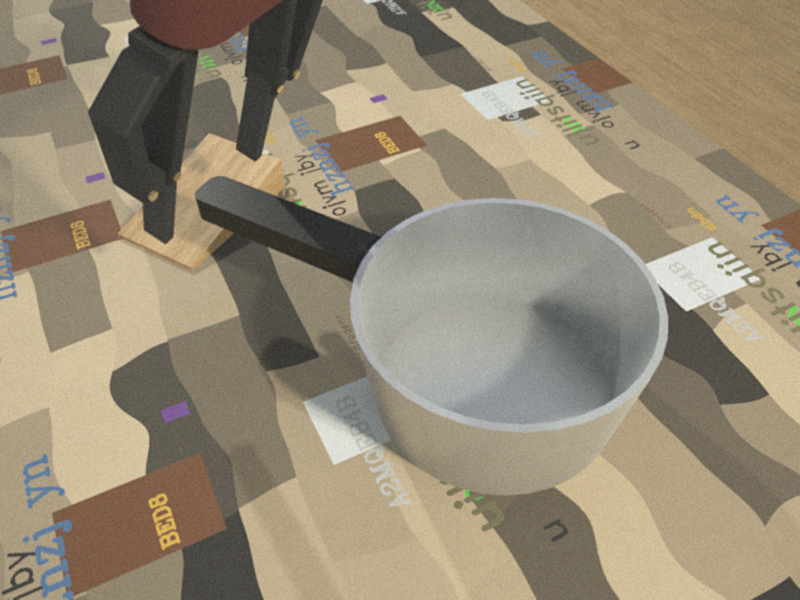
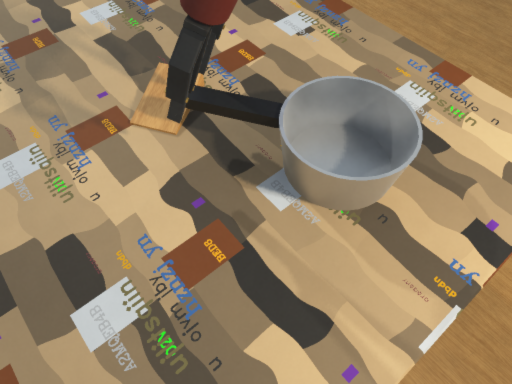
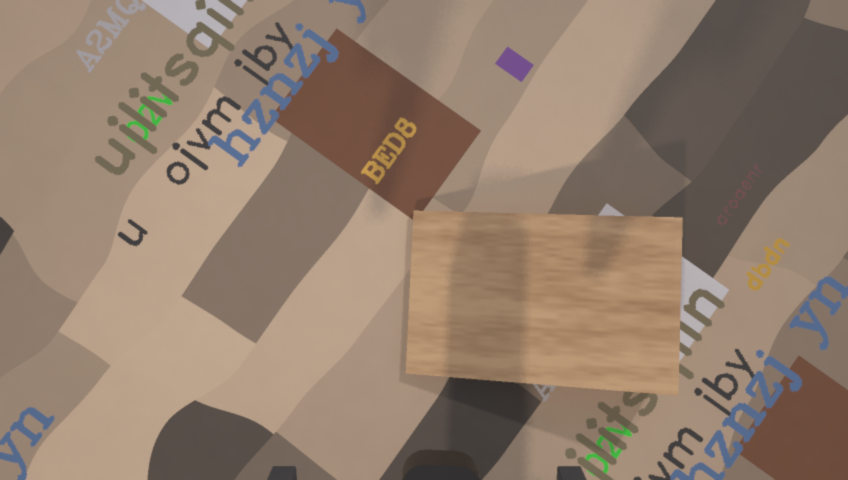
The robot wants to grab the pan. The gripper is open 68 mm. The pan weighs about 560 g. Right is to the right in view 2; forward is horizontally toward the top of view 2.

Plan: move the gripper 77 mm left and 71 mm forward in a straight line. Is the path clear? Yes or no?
Yes
